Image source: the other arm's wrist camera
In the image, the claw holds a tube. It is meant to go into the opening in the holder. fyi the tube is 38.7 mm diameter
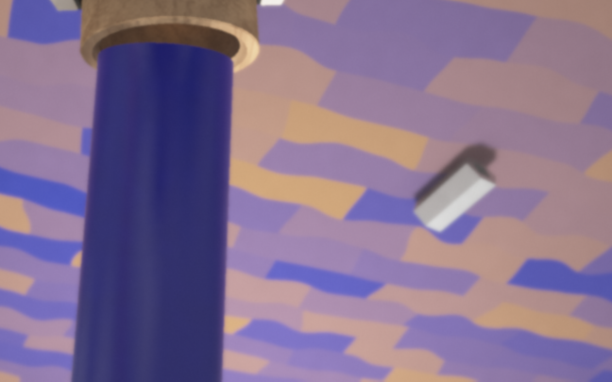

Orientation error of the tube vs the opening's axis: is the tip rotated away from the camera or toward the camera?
toward
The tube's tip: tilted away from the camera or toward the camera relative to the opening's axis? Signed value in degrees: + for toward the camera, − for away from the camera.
6
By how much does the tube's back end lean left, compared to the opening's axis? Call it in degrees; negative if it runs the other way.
4
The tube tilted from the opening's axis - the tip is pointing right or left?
right
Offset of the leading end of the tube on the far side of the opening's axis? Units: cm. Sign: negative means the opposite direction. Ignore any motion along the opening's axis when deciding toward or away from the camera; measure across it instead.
-0.2
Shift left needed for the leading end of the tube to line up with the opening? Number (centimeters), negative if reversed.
-0.1
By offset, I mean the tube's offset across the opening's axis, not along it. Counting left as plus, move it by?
-1 mm
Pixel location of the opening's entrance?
x=169, y=56
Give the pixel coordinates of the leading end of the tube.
x=165, y=62
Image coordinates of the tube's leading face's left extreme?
x=98, y=58
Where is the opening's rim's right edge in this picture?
x=240, y=55
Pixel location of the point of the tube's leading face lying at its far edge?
x=166, y=77
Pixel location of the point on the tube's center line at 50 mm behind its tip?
x=155, y=242
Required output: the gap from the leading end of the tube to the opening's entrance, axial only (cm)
0.3 cm
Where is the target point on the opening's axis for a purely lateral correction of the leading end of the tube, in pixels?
x=170, y=64
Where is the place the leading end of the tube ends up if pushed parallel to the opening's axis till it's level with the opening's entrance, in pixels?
x=165, y=53
